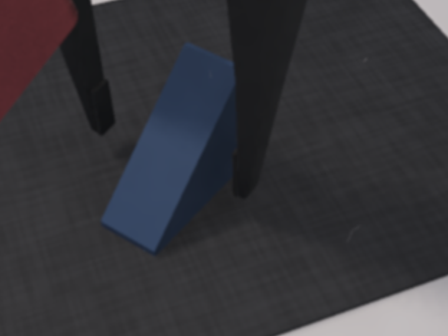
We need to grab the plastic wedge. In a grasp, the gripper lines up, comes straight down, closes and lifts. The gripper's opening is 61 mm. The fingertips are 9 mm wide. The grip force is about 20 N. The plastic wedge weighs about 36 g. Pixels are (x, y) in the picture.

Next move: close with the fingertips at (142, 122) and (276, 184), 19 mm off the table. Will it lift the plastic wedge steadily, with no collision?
Yes
